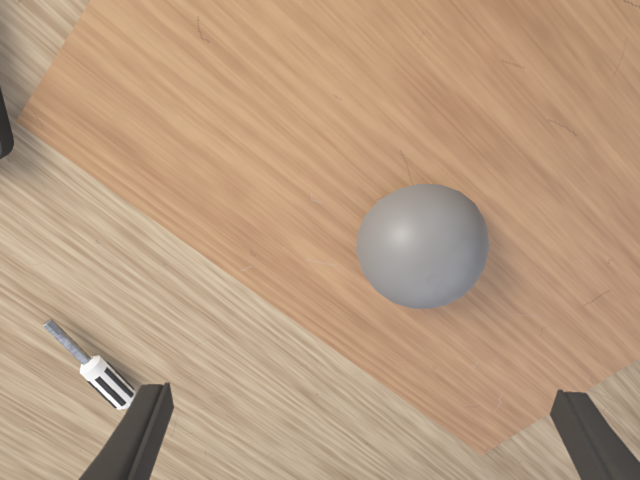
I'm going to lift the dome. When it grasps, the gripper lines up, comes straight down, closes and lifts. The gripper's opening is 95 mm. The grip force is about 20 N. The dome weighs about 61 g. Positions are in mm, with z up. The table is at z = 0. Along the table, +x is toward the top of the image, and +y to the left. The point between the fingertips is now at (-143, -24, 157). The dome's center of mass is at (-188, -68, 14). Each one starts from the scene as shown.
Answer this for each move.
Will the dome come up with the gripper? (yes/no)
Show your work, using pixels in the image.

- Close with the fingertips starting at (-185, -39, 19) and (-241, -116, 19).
Open fingertips: (372, 257) and (500, 341)
Their height above the table: 19 mm
Way in: a finger hits the dome at (378, 256).
Answer: no

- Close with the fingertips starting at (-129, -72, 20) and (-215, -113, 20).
Open fingertips: (449, 156) and (504, 304)
Their height above the table: 20 mm
Way in: clear.
The fingers overlap it by 7 mm from their tips.
They only catch its edge, so the first finger pushes it aside.
Answer: no

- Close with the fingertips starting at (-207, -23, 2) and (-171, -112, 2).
Open fingertips: (341, 273) and (505, 219)
Their height above the table: 2 mm
Way in: clear.
The fingers overlap it by 34 mm from their tips.
Width at the pads: 72 mm
Once gripped, the pads press on it about 5° from head-on.
Weight: about 61 g
Center of mass: (425, 256), 1 mm horizontally from the middle of where it's gripped
The pads can hold that.
Answer: yes
